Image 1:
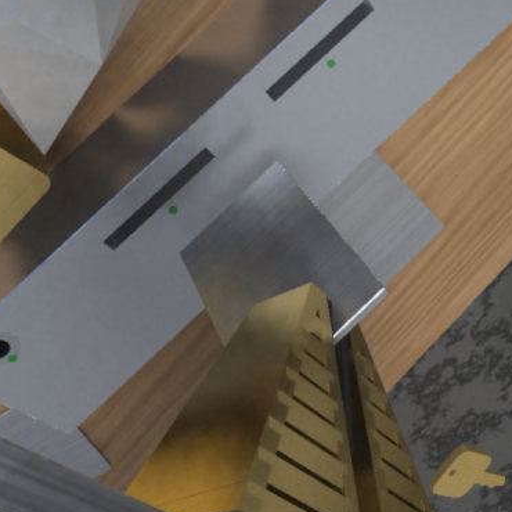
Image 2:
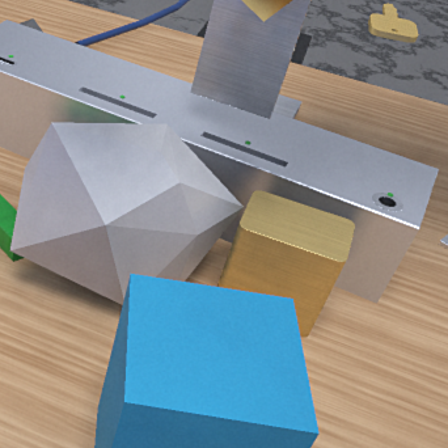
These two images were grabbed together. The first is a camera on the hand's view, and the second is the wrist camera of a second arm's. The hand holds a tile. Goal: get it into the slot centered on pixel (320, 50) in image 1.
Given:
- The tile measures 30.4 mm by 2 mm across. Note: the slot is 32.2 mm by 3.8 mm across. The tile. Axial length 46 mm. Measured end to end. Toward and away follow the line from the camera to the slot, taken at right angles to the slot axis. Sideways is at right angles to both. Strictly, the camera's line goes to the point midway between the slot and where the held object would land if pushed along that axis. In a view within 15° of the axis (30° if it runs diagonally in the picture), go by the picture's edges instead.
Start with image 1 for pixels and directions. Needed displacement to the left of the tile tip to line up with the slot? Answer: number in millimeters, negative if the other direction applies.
-39.6
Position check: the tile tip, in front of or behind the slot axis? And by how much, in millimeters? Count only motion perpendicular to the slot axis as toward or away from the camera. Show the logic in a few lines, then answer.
Image 1: leading end at [230, 208], slot at [320, 50]
Image 2: leading end at [229, 104], slot at [117, 102]
Let g be the gap along the axis, d the offset away from image 1's camera, and s the offset to the right in image 1
s ≈ -39.6 mm
In image 1 it looks 5.6 mm out along the axis: 0.53 g + 0.82 d + 0.2 s = 5.6
In image 2 it looks 5.7 mm out along the axis: 0.88 g + 0.44 d + 0.19 s = 5.7
Solving: g = 10.0 mm, d = 10.0 mm
Answer: 10.0 mm behind
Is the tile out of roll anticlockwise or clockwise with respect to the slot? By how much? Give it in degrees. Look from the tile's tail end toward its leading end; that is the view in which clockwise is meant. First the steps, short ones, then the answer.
Across its leading end, its midline runs from [181, 254] to [279, 162]
Matched to the slot, that would run from [181, 254] to [279, 162]
So it's rolled about 0°
Answer: 0°
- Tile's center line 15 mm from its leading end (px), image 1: [255, 246]
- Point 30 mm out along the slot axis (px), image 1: [384, 99]
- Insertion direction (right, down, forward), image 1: [-0.39, -0.40, 0.83]
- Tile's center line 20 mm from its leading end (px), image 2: [245, 52]
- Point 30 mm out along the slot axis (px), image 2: [131, 27]
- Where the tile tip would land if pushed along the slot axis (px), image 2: [222, 128]
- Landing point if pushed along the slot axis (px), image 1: [217, 187]
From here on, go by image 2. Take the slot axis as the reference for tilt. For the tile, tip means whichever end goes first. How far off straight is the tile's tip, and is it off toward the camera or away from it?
2°, toward the camera
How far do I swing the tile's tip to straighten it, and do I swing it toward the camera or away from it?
2°, away from the camera
